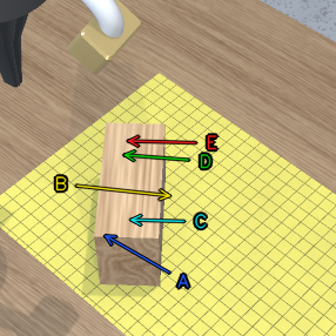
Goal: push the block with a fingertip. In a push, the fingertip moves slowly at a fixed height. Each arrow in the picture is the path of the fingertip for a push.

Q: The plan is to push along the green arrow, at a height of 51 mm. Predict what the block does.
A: It slides, and turns counterclockwise by about 30° (seen from above).
